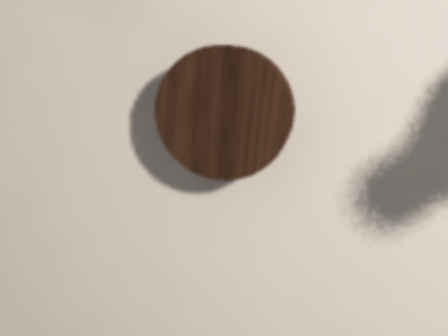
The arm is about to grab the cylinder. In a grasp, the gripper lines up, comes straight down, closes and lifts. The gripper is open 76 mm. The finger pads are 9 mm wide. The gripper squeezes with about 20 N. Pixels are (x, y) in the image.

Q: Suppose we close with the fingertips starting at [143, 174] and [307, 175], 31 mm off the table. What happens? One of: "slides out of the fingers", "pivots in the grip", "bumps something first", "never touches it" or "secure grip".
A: never touches it
